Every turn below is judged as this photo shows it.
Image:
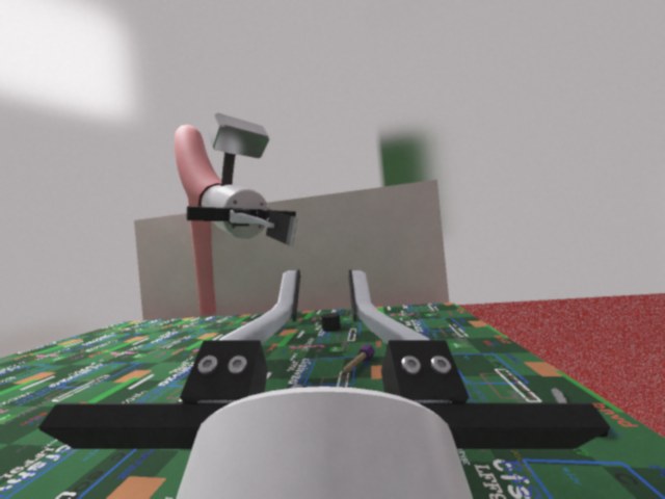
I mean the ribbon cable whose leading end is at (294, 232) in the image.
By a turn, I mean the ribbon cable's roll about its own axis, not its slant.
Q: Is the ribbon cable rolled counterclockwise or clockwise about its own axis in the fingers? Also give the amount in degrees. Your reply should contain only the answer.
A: 4.8° clockwise
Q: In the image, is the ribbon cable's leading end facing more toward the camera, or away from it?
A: toward
